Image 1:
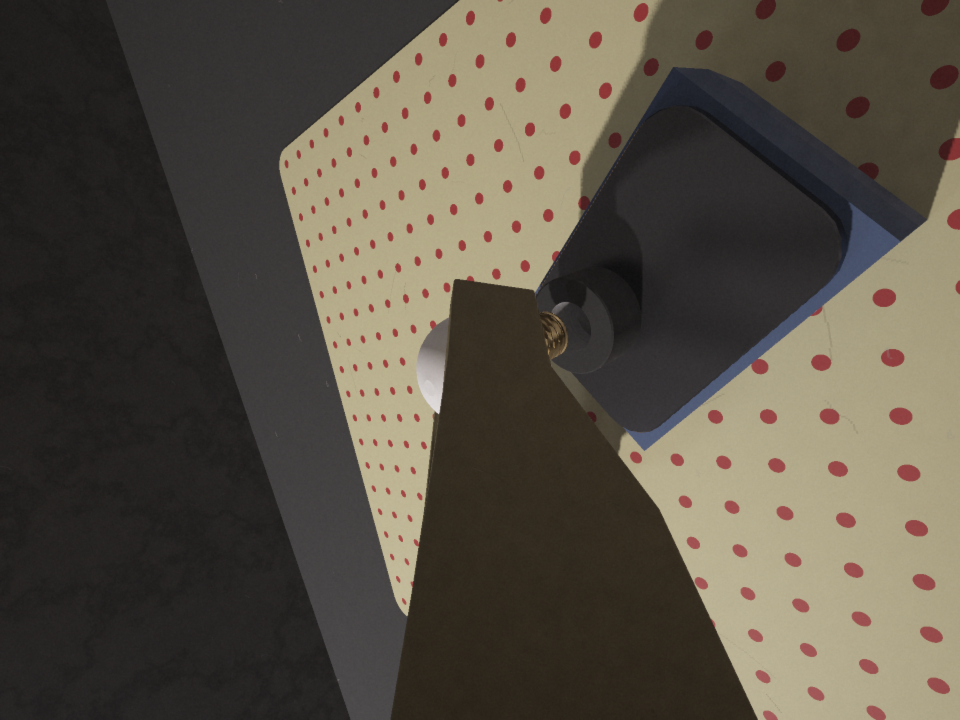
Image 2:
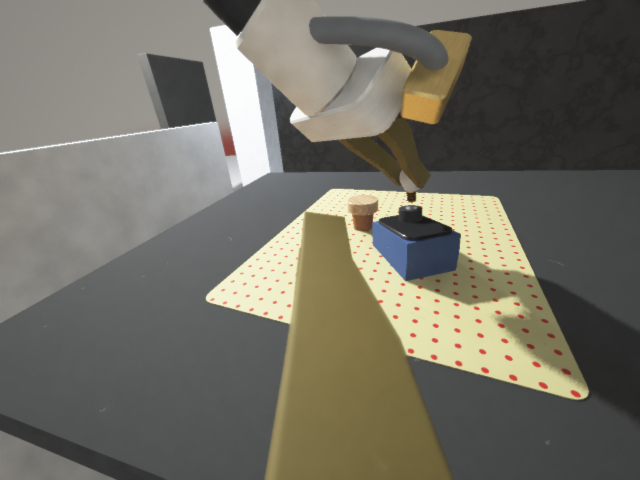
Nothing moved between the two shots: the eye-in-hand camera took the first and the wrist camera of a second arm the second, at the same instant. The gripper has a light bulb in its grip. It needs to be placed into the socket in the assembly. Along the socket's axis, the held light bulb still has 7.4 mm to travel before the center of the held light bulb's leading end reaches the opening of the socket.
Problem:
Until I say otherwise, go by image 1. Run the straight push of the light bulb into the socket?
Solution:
Yes. It's lined up and straight, so guide it straight in.

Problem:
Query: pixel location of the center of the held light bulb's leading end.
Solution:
(550, 333)

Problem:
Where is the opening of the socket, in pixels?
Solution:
(569, 327)

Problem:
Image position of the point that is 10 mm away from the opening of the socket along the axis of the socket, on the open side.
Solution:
(544, 338)

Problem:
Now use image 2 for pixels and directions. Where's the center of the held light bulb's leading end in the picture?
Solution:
(410, 201)

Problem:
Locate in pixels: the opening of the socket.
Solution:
(410, 207)

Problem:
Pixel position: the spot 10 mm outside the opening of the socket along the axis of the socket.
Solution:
(410, 199)

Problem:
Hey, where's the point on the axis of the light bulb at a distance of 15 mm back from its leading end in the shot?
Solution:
(411, 187)

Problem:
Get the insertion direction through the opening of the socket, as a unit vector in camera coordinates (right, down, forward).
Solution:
[0.10, 0.93, 0.35]

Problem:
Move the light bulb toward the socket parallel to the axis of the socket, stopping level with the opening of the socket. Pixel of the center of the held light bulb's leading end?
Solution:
(410, 207)

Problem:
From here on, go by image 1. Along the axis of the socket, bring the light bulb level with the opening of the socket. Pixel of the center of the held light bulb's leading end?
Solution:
(568, 325)

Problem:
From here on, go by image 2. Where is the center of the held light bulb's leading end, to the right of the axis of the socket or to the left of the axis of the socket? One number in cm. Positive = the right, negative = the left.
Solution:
0.05
